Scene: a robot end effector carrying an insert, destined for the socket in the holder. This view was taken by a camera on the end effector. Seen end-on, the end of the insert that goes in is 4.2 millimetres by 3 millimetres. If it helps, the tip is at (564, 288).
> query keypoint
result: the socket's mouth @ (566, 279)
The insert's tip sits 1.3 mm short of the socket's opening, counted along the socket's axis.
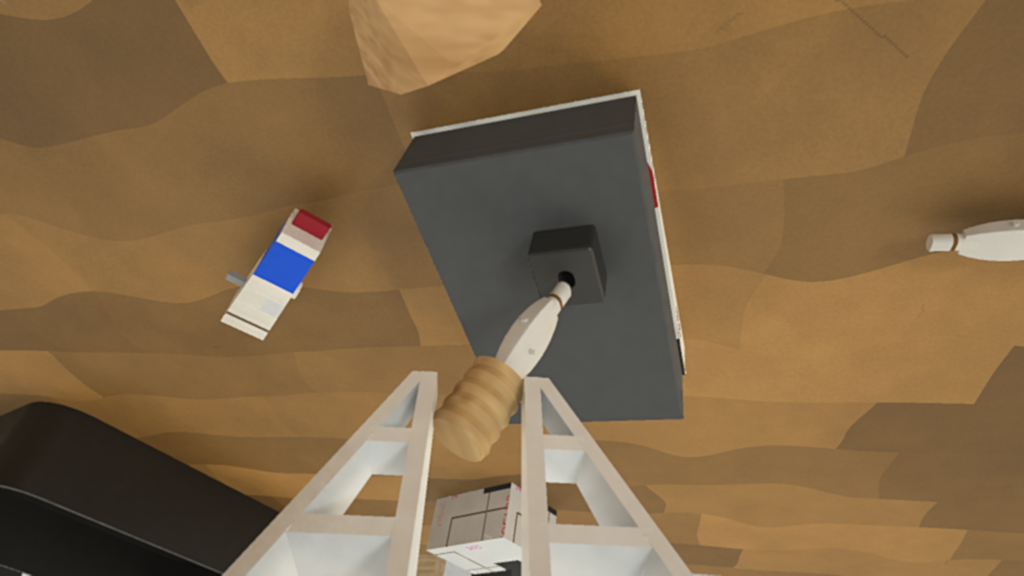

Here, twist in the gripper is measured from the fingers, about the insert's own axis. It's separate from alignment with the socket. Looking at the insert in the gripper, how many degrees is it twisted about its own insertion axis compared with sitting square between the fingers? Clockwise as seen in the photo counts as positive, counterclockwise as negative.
-20°
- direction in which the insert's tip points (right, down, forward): [0.51, -0.63, 0.59]

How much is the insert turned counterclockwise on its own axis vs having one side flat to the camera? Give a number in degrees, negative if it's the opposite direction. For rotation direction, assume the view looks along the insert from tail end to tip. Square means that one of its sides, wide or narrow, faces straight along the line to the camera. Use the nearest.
36

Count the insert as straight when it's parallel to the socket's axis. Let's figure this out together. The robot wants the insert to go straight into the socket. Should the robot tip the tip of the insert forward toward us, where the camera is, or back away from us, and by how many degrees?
Back away from us, 7 degrees.

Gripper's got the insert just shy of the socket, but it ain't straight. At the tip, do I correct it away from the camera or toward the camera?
Away
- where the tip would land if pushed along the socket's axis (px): (565, 284)
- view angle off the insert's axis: 52 degrees
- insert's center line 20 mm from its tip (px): (517, 355)

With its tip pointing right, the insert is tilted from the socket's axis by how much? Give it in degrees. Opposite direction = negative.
20

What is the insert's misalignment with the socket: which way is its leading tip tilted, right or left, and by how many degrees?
Right, 20 degrees

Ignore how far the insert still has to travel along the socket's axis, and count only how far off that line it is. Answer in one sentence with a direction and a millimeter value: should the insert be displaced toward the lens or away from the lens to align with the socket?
It should be displaced 1.4 mm toward the lens.
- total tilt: 21 degrees
